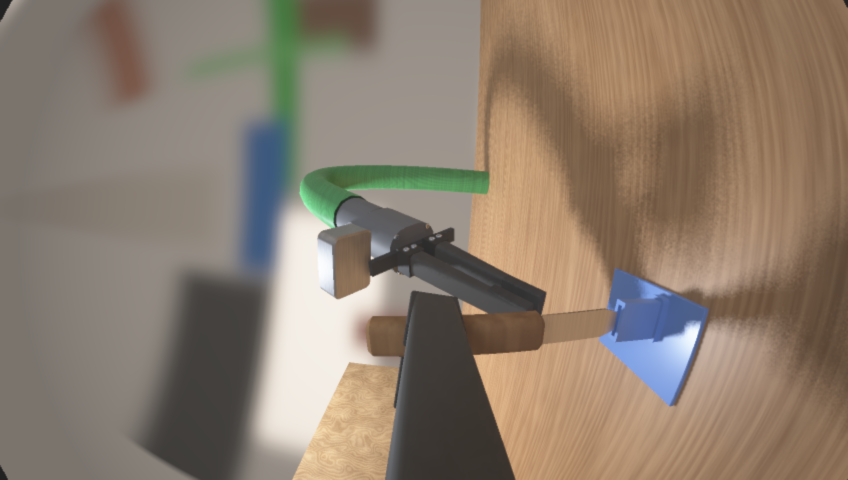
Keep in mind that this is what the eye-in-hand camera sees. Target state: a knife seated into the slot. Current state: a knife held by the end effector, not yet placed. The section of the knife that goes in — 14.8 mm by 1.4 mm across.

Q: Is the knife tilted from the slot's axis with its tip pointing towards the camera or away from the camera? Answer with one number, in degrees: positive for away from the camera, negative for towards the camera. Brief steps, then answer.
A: If it were straight, the knife would be seen about 53° from end-on
It's seen about 56° from end-on
Its back end leans 56 - 53 = 3° away from the camera, so its tip points towards the camera
=> -3
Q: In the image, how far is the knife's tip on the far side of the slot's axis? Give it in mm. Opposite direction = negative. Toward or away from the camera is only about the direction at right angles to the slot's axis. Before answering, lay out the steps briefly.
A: Tip at (615, 320), slot at (616, 320)
Gap along the axis ≈ 0.6 mm
Pushed straight in, it lands at (616, 320)
Its miss has a component of 0.2 px away from the camera
Scale that way ≈ 1.15 px/mm
Offset = 0.2 / 1.15 = 0.2 mm
=> 0.2
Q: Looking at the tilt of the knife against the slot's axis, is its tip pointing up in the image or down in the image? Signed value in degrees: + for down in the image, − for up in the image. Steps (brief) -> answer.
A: Tip at (615, 320)
50 mm back along its center line: (522, 331)
If it were straight, that would be at (524, 322)
The difference has a component of 9.5 px down in the image
At about 2.24 px/mm, that's 9.5 / 2.24 = 4.2 mm
Its back end leans asin(4.2 / 50) = 5° that way, so its tip points up in the image
=> -5
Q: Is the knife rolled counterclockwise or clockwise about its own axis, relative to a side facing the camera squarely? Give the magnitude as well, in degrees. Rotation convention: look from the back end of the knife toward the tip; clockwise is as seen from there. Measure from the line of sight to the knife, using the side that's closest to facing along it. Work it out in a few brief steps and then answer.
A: Across its tip, its midline runs from (613, 329) to (617, 311)
Square to the camera, that would run from (616, 330) to (614, 311)
So it's rolled about 28° clockwise
=> 28° clockwise
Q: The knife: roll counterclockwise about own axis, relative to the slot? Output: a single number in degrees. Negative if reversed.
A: -2
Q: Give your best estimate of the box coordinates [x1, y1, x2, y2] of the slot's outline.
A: [611, 304, 622, 336]
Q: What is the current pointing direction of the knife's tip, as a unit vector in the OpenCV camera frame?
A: [1.00, -0.02, -0.02]
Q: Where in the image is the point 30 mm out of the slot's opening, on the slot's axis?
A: (565, 322)
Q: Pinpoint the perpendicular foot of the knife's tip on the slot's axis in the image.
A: (615, 320)
